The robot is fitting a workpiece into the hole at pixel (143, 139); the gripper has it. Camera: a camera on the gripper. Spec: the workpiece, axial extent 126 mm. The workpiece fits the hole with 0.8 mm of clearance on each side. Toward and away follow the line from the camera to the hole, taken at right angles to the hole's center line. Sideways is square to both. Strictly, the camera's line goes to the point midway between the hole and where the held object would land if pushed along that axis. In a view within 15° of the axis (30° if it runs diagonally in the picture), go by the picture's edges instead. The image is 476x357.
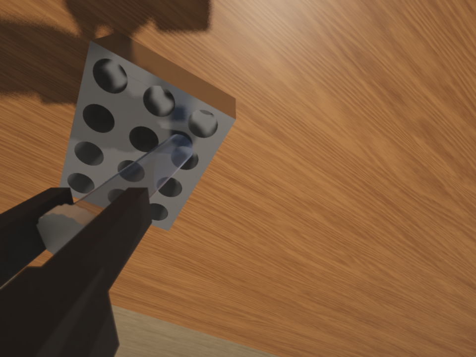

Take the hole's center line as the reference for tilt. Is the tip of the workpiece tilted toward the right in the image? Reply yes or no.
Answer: yes
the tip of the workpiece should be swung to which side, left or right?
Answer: left
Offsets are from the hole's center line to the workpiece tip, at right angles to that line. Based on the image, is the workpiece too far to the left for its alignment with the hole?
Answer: No
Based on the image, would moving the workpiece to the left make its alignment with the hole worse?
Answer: No
